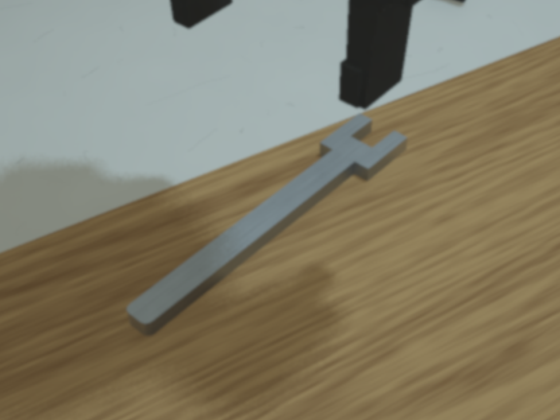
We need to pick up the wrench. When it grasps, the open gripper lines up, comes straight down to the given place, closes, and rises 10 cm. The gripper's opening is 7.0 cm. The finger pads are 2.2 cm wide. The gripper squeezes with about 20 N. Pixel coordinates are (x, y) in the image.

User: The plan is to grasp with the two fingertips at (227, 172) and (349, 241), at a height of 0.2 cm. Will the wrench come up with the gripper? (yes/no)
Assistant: yes
